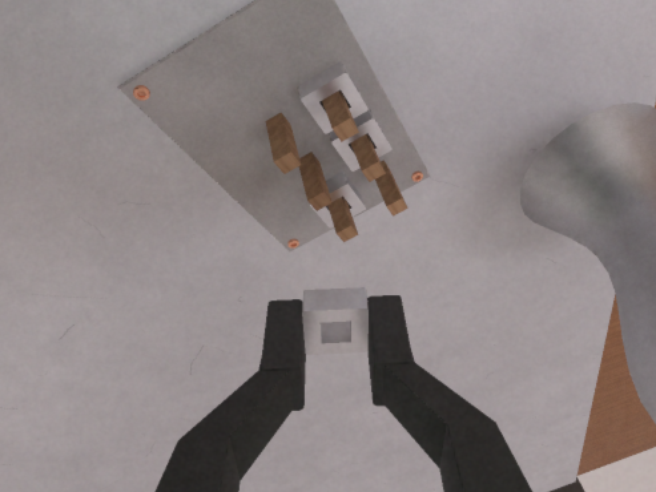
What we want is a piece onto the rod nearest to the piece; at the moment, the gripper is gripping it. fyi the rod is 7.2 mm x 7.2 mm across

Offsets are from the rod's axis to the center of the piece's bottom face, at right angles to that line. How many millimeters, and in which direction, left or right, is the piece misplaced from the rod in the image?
4.6 mm, left

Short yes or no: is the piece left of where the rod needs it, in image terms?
Yes

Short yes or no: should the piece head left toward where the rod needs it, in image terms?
No

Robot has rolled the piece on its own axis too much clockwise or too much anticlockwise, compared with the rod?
clockwise

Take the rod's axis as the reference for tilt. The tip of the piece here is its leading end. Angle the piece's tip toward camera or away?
toward

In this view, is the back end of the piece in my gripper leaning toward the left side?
Yes
